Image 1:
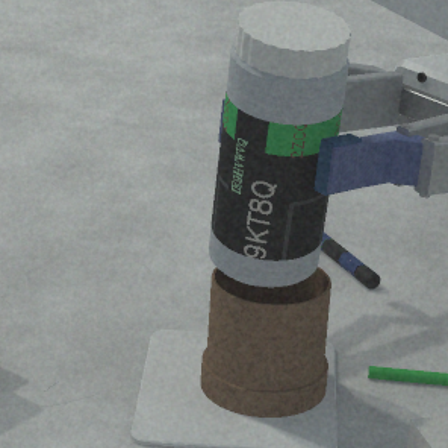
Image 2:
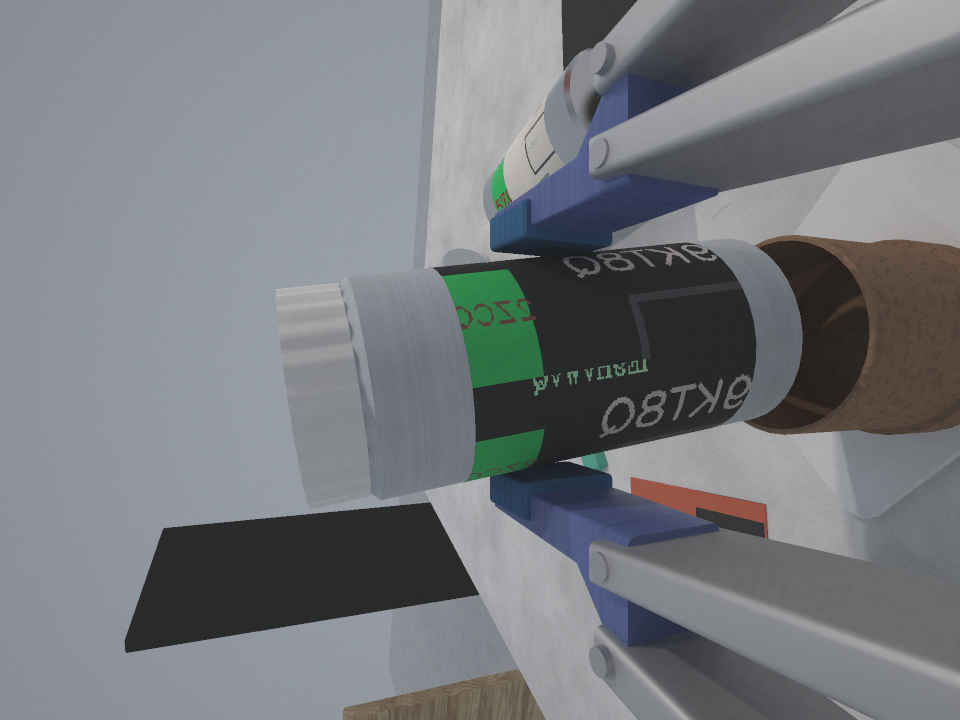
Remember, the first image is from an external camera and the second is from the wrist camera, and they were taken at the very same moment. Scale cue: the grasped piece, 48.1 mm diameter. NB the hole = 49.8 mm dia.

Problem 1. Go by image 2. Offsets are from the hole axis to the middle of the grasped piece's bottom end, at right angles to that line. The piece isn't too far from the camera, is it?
Yes, it is.
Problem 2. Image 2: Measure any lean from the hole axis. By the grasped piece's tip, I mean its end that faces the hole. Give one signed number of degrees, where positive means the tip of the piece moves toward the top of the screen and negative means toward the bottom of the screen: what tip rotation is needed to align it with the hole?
-9
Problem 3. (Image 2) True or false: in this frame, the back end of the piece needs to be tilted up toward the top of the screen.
True
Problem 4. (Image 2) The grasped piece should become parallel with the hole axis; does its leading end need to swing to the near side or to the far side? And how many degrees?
Far side, 4 degrees
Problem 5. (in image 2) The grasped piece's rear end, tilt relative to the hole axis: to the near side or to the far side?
Far side
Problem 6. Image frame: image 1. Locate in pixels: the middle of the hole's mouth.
[271, 278]
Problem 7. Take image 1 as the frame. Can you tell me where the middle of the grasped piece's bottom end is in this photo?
[263, 257]
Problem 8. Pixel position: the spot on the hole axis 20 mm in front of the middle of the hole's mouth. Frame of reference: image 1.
[274, 236]
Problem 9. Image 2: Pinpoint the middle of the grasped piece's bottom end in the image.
[730, 329]
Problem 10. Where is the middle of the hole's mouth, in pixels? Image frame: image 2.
[773, 335]
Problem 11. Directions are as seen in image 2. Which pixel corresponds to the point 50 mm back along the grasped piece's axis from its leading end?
[561, 356]
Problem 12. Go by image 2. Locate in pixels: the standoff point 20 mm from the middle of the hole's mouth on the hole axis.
[715, 334]
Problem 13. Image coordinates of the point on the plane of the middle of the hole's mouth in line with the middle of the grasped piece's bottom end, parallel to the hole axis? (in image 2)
[760, 330]
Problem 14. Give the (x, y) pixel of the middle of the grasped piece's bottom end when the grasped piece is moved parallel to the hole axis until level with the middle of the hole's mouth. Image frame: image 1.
[261, 279]
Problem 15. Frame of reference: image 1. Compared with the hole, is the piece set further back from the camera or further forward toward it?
Further forward
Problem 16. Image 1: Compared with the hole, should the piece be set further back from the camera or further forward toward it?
Further back
